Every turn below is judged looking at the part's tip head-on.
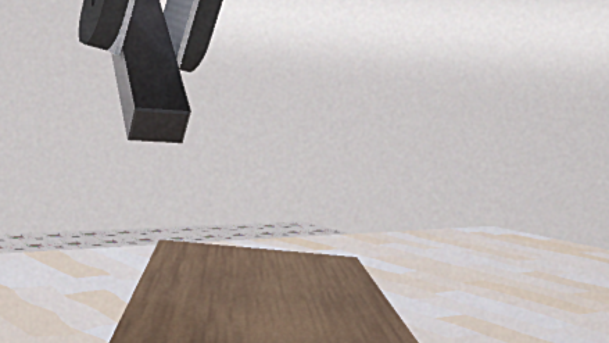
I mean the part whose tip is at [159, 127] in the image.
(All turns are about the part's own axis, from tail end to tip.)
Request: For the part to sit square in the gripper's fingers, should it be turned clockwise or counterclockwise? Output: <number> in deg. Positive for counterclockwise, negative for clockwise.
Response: -12
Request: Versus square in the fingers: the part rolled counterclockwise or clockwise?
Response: counterclockwise
